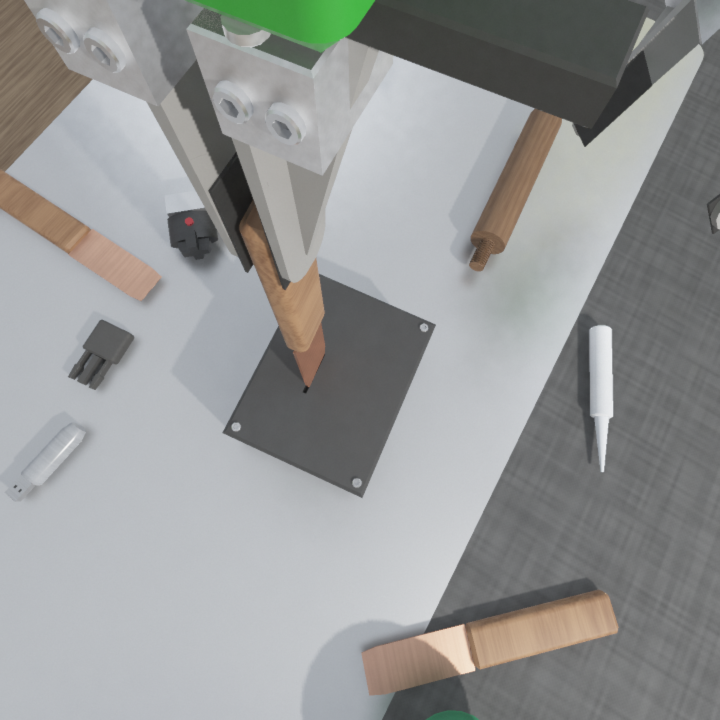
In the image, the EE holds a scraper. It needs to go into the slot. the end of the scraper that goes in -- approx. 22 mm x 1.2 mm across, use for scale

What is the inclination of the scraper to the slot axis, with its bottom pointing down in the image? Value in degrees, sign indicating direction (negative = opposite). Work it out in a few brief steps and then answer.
Bottom at (316, 369)
50 mm back along its center line: (307, 334)
If it were straight, that would be at (312, 341)
The difference has a component of 6.9 px up in the image
At about 2.34 px/mm, that's 6.9 / 2.34 = 2.9 mm
Its top leans asin(2.9 / 50) = 3° that way, so its bottom points down in the image
=> 3
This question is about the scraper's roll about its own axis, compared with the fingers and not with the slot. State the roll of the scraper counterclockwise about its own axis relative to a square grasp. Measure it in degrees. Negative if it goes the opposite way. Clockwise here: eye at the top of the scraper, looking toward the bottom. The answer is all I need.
5
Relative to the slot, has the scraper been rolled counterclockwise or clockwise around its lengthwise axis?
counterclockwise
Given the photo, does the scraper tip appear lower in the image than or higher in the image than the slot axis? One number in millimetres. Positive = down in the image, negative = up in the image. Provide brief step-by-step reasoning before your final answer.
Bottom at (316, 369), slot at (313, 372)
Gap along the axis ≈ 1.9 mm
Pushed straight in, it lands at (316, 370)
Its miss has a component of 2.3 px up in the image
Scale that way ≈ 1.89 px/mm
Offset = 2.3 / 1.89 = 1.2 mm
=> -1.2
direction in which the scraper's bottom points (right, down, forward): [-0.01, 0.31, 0.95]
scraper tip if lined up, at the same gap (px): (313, 372)
